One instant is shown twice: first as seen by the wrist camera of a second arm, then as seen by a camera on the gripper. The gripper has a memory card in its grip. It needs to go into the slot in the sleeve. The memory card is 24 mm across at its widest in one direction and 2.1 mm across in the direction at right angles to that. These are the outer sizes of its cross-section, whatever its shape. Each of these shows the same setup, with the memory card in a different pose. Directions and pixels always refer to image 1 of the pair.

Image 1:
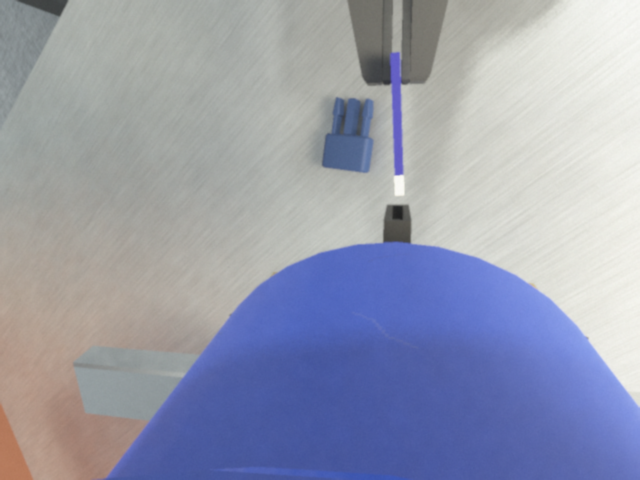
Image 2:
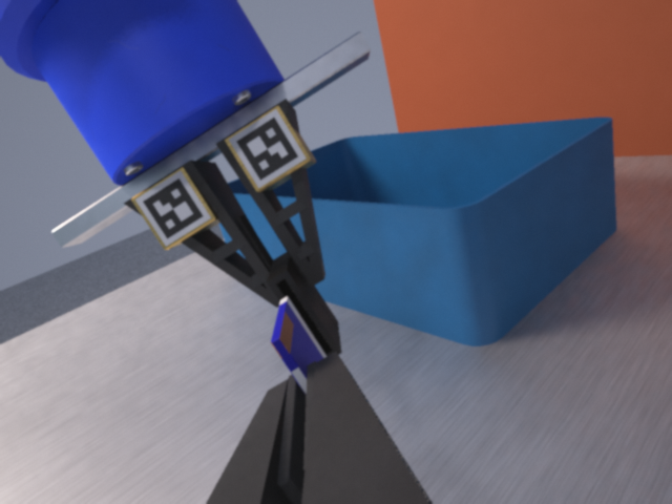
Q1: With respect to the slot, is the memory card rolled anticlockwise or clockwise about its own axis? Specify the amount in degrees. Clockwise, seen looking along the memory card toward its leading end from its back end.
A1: 0°

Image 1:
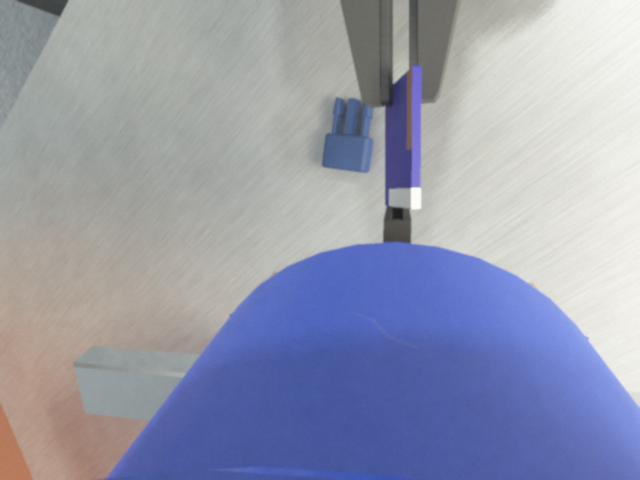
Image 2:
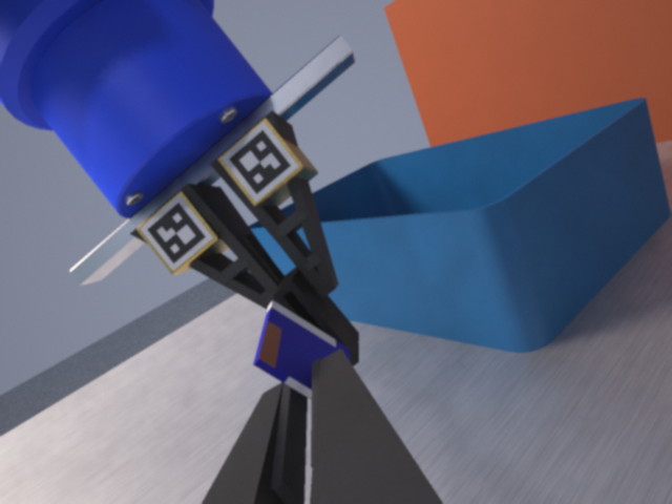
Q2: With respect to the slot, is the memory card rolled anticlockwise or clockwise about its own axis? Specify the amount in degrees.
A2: Anticlockwise, 16°

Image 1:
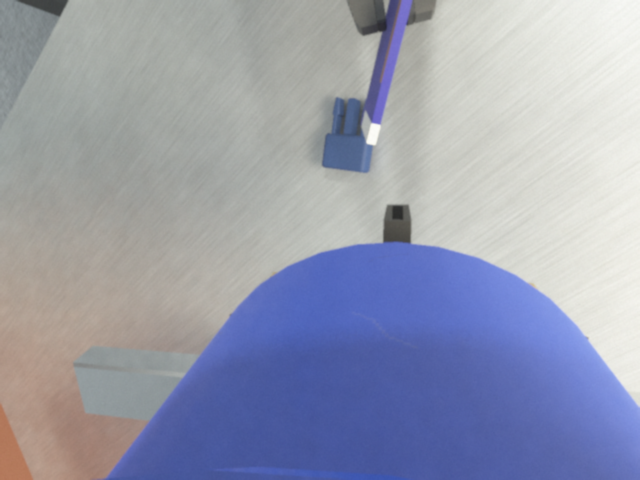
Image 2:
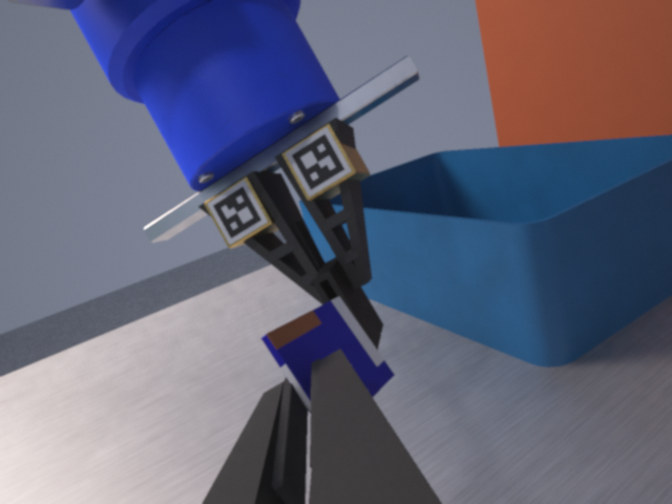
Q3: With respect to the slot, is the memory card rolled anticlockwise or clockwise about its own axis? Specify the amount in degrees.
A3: Anticlockwise, 10°

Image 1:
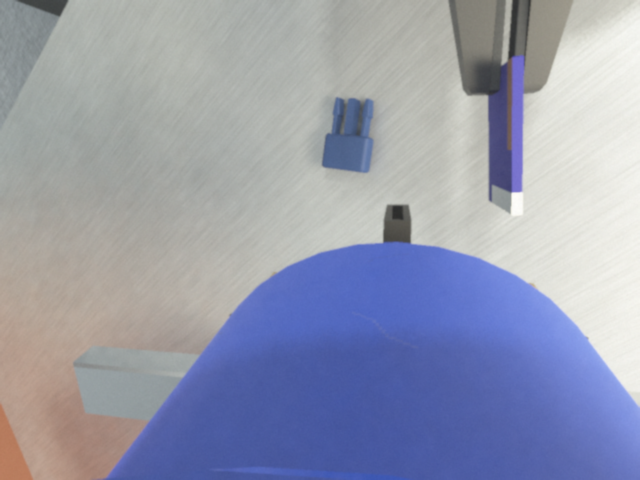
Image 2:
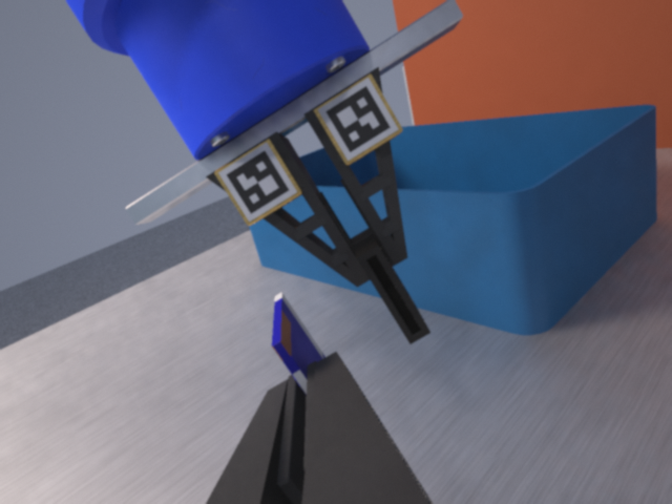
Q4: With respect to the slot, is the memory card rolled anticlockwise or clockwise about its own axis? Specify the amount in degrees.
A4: 0°

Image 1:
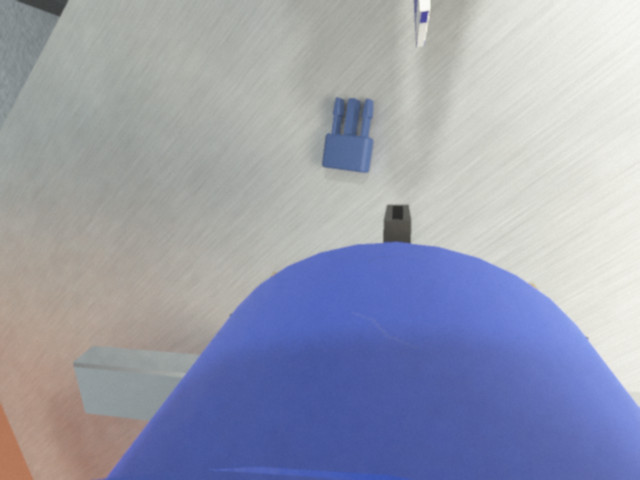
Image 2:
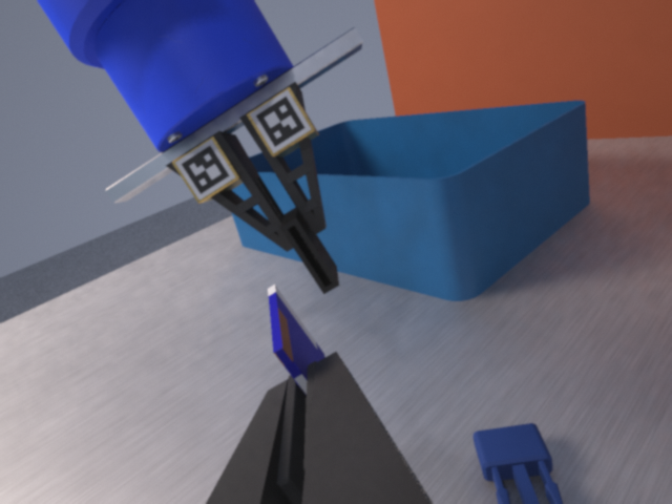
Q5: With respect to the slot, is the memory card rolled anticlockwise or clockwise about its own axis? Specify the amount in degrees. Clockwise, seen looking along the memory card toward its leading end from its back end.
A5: 0°

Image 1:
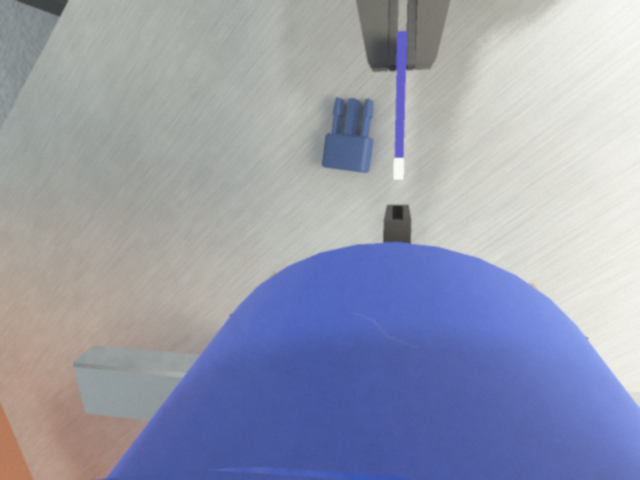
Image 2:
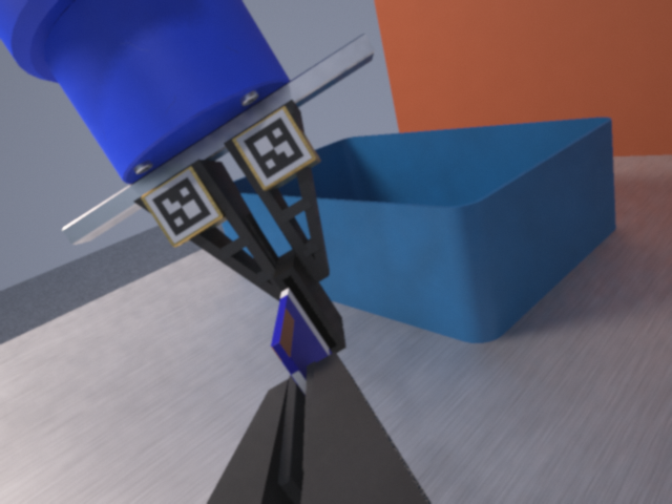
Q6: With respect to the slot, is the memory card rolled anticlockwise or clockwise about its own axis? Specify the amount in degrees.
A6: 0°
